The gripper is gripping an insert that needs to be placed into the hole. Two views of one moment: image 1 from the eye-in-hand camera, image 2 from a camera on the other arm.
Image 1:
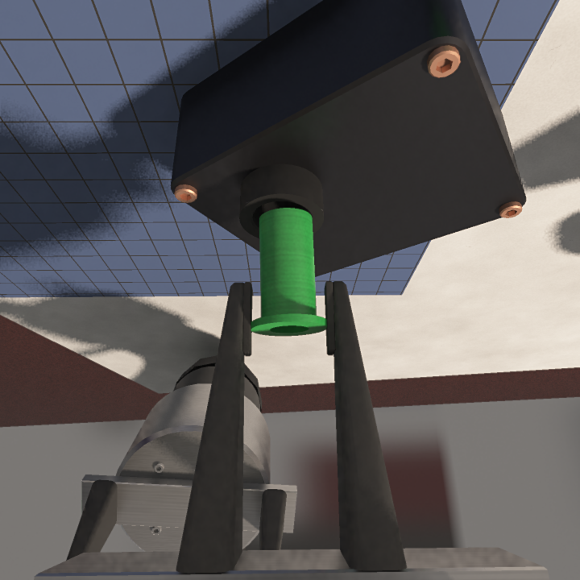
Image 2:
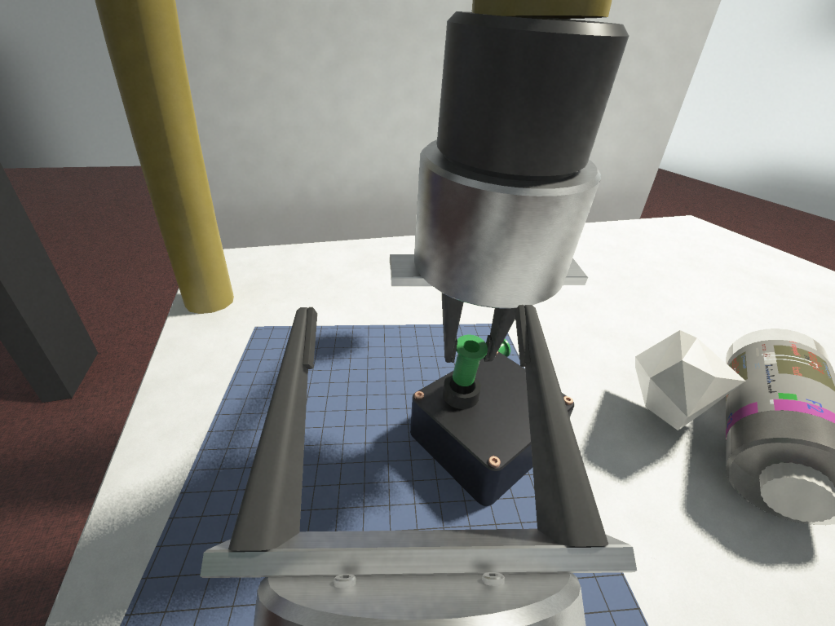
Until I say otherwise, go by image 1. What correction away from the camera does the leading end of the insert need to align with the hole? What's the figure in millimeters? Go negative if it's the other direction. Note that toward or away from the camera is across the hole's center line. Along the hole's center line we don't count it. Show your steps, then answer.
Image 1: tip at (285, 219), hole at (281, 219)
Image 2: tip at (463, 377), hole at (462, 384)
Let g be the gap along the axis, d the offset away from image 1's camera, and s the offset to the right in image 1
s ≈ 1.2 mm
In image 1 it looks -0.1 mm out along the axis: 0.83 g + 0.56 d = -0.1
In image 2 it looks 5.0 mm out along the axis: 0.73 g - 0.65 d + 0.19 s = 5.0
Solving: g = 2.7 mm, d = -4.3 mm
Final answer: 4.3
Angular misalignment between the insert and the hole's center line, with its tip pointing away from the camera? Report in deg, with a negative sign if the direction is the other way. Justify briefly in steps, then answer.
Tip at (285, 219)
30 mm back along its center line: (288, 320)
If it were straight, that would be at (286, 314)
The difference has a component of 7.3 px away from the camera
At about 1.41 px/mm, that's 7.3 / 1.41 = 5.2 mm
Its rear end leans asin(5.2 / 30) = 10° that way, so its tip points towards the camera
Final answer: -10
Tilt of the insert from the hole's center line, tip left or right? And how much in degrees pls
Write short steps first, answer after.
Tip at (285, 219)
30 mm back along its center line: (288, 320)
If it were straight, that would be at (286, 314)
The difference has a component of 2.5 px right
At about 3.71 px/mm, that's 2.5 / 3.71 = 0.7 mm
Its rear end leans asin(0.7 / 30) = 1° that way, so its tip points left
Final answer: 1° left
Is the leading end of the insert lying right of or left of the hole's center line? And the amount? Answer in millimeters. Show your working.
Tip at (285, 219), hole at (281, 219)
Gap along the axis ≈ 2.8 mm
Pushed straight in, it lands at (285, 211)
Its miss has a component of 4.0 px right
Scale that way ≈ 3.35 px/mm
Offset = 4.0 / 3.35 = 1.2 mm
Final answer: 1.2 mm right
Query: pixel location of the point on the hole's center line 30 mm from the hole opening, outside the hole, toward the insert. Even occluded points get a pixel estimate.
(282, 311)
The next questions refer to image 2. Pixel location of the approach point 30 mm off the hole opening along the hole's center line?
(467, 350)
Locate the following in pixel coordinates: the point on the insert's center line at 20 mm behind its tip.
(468, 358)
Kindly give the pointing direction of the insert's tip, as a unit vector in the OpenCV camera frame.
[-0.09, 0.73, 0.68]
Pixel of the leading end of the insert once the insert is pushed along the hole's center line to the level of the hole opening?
(462, 380)
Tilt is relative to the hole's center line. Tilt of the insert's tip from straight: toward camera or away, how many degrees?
Away, 9°
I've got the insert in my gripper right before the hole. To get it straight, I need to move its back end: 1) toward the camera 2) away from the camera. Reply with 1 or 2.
2
